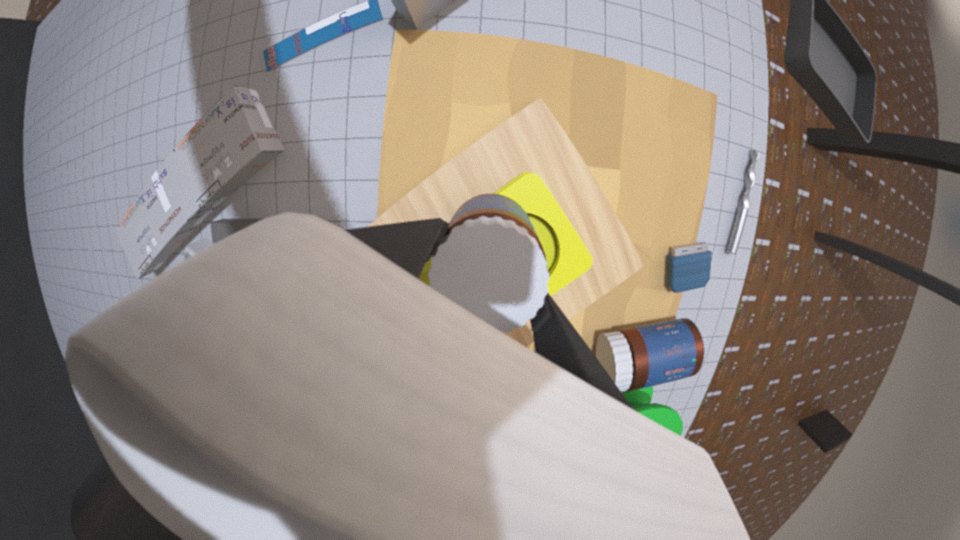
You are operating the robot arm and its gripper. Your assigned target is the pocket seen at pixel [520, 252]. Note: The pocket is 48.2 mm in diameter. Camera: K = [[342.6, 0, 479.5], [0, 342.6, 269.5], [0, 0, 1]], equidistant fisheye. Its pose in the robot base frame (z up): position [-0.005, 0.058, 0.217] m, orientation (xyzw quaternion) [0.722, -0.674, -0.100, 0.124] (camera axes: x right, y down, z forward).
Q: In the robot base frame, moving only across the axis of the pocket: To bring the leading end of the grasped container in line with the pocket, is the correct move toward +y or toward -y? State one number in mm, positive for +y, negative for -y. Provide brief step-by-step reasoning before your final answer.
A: Move to the right ≈ 17.5 mm, along [0.07, -1.00, 0.00]
Move toward the bottom of the picture ≈ 11.9 mm, along [-1.00, -0.07, 0.00]
y: 17.5 × -1.0 + 11.9 × -0.07 = -18.3 mm
Final answer: -18.3
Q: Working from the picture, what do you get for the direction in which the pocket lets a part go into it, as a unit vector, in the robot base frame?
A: [0.00, 0.00, -1.00]
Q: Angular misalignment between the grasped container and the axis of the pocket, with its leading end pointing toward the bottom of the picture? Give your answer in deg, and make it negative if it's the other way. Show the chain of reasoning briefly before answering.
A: Leading end at [490, 233]
50 mm back along its center line: [489, 262]
If it were straight, that would be at [497, 258]
The difference has a component of 3.8 px toward the bottom of the picture
At about 2.25 px/mm, that's 3.8 / 2.25 = 1.7 mm
Its tail end leans asin(1.7 / 50) = 2° that way, so its leading end points toward the top of the picture
Final answer: -2
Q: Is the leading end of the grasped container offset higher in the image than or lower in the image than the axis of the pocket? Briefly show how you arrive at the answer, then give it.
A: Leading end at [490, 233], pocket at [520, 252]
Gap along the axis ≈ 2.6 mm
Pushed straight in, it lands at [490, 232]
Its miss has a component of 19.9 px toward the top of the picture
Scale that way ≈ 1.68 px/mm
Offset = 19.9 / 1.68 = 11.8 mm
Final answer: Higher
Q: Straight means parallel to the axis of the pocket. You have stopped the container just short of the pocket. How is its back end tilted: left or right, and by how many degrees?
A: Left, 4°
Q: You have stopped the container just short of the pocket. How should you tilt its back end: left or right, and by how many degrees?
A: Right, 4°
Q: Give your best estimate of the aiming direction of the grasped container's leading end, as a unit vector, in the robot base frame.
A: [0.04, -0.06, -1.00]
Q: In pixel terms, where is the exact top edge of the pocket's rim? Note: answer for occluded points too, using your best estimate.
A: [521, 211]
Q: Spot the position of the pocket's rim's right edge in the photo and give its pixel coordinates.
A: [560, 252]
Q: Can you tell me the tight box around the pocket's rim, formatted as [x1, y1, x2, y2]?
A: [479, 211, 560, 290]
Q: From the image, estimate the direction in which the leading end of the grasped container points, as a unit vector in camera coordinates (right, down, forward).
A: [0.04, -0.34, 0.94]
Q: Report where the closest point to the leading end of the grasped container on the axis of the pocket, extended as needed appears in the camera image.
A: [521, 253]
